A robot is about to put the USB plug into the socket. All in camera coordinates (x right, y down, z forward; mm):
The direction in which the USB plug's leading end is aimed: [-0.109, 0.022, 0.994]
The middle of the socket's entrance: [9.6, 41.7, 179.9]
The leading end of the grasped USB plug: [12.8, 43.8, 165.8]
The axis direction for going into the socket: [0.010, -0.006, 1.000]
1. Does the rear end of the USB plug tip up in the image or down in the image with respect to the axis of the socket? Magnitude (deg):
up, 2°
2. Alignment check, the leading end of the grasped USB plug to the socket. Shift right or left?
left
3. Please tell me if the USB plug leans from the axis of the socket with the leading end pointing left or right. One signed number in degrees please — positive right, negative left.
-7
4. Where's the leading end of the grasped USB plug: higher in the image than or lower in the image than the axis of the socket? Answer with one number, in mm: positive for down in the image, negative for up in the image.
2.0
